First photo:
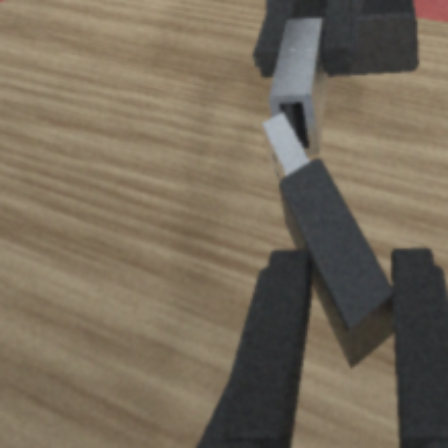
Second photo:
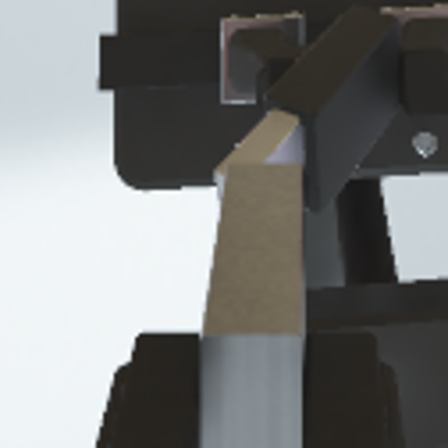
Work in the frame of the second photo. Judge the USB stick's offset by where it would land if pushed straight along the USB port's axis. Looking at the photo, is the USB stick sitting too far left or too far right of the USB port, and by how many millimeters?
Too far left, 3.5 mm

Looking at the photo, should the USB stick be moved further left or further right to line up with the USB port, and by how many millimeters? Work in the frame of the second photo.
Further right, 3.5 mm

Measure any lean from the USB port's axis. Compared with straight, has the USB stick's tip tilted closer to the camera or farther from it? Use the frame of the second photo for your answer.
Farther from the camera.

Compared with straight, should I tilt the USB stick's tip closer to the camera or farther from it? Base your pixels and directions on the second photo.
Closer to the camera.

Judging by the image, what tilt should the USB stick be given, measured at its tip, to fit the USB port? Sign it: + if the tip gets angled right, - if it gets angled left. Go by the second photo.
30°

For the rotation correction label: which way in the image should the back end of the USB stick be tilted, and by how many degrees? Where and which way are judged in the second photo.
Left, 30°

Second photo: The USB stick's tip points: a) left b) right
a
